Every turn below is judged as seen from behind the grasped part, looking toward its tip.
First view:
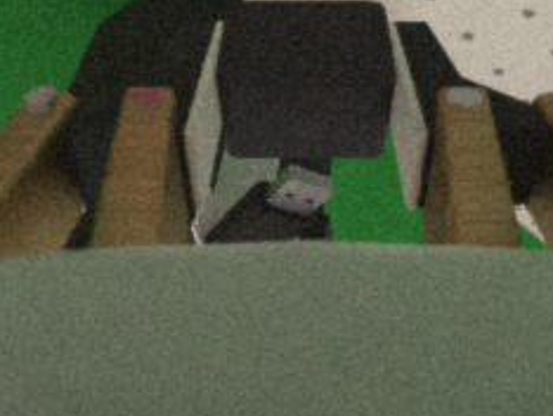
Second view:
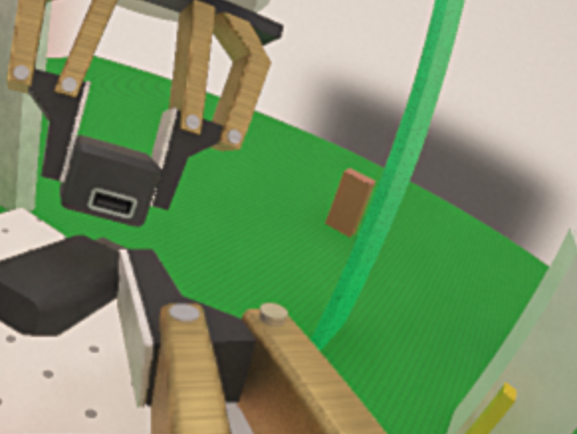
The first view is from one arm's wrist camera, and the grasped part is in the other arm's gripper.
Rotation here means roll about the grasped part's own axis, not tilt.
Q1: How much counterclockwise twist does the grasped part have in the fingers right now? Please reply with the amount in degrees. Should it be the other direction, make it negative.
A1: -19
